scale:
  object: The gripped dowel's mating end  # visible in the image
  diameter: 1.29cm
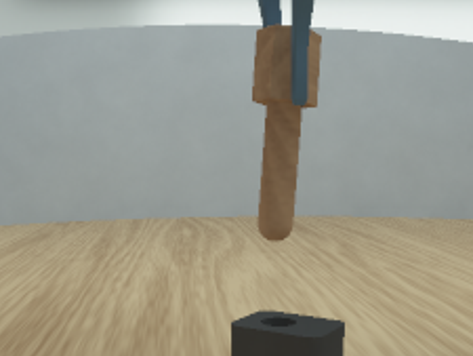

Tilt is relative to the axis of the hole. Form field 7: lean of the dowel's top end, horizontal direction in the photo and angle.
Right, 4°
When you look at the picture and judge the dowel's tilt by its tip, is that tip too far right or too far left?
The tip is too far left.
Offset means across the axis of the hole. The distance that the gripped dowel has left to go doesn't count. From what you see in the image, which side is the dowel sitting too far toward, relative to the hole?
The left
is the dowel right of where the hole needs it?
no
